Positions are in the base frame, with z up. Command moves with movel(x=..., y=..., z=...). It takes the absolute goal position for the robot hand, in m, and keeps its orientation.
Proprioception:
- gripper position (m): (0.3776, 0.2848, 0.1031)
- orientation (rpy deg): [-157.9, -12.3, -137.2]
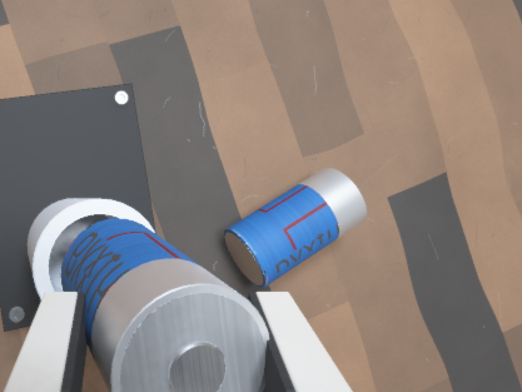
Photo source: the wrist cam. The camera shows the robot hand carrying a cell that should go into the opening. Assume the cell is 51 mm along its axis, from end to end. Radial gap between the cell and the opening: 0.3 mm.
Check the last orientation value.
[-157.9, -12.3, -137.2]
